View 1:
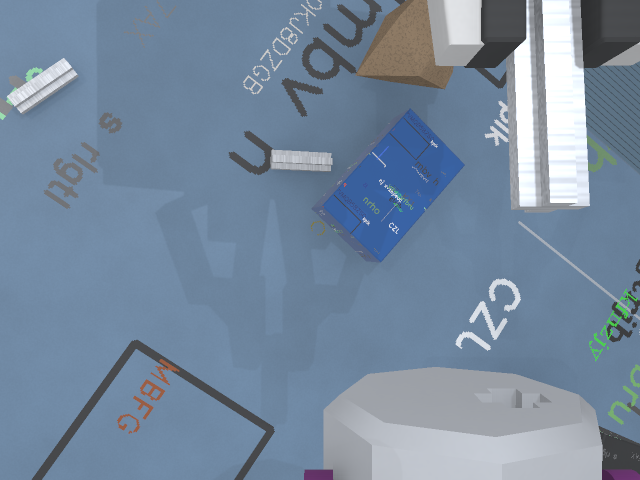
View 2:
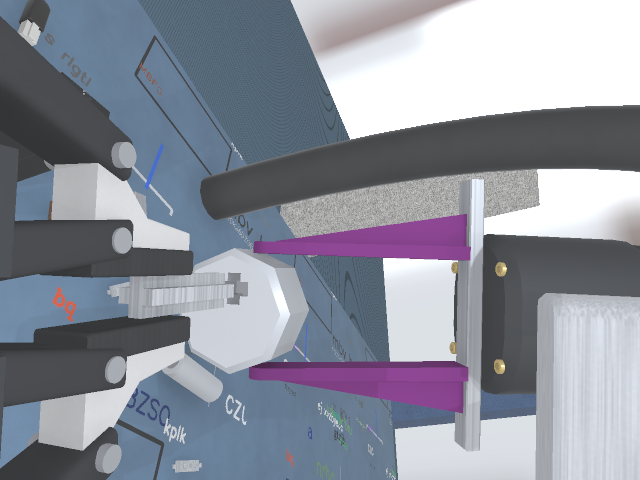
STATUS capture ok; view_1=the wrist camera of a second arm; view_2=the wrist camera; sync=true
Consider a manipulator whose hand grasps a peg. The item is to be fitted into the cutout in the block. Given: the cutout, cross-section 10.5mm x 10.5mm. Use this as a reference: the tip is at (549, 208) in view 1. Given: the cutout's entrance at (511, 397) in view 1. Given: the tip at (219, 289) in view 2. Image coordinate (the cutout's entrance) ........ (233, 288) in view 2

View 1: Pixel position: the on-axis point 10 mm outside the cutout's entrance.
(512, 332)
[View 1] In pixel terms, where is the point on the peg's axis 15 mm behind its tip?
(545, 99)
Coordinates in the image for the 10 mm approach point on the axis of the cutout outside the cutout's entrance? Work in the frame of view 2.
(218, 289)
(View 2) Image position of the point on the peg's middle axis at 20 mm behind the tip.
(168, 293)
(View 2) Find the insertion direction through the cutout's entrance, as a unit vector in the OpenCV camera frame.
[0.30, 0.05, 0.95]
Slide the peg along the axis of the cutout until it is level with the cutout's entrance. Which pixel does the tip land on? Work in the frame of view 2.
(263, 285)
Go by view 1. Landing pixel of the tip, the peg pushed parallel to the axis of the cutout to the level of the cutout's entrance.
(548, 420)
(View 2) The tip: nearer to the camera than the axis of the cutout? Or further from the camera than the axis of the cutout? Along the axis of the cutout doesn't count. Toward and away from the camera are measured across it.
Nearer
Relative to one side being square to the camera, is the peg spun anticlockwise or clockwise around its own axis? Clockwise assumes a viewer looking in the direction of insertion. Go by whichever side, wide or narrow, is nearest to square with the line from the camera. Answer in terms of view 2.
Clockwise
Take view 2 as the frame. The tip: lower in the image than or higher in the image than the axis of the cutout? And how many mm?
0.0 mm
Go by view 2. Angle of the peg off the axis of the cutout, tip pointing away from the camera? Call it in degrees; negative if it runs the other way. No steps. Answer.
-6
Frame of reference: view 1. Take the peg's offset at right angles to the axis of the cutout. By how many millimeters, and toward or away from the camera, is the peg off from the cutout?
9.6 mm toward the camera.
